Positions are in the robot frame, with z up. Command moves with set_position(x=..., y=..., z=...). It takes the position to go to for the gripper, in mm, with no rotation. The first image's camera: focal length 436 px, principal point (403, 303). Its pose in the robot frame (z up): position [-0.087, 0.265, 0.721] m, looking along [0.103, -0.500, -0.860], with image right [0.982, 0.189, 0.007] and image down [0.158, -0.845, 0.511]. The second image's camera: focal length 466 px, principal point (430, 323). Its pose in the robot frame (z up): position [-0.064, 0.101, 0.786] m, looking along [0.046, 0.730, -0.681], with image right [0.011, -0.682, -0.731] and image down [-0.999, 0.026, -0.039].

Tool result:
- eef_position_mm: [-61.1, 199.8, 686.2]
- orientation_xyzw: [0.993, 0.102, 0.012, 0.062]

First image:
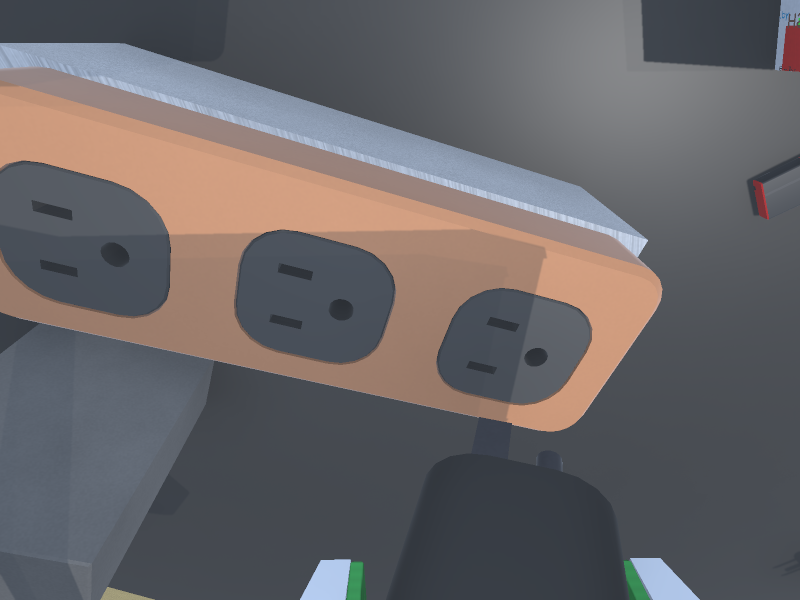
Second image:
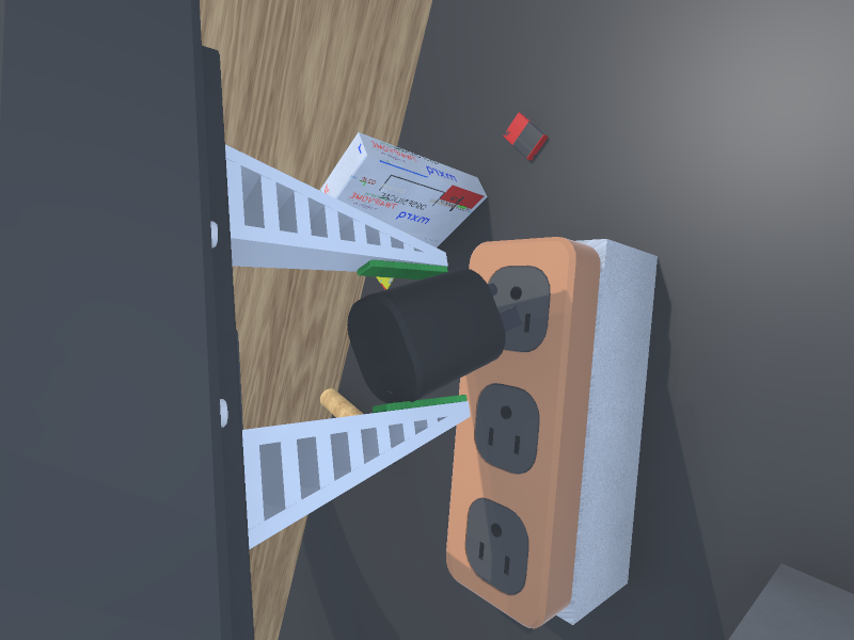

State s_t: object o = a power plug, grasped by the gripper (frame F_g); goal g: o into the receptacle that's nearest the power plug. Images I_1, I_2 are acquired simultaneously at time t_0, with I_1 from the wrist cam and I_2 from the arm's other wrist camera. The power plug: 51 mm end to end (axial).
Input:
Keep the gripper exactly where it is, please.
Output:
set_position(x=-61.1, y=199.8, z=686.2)
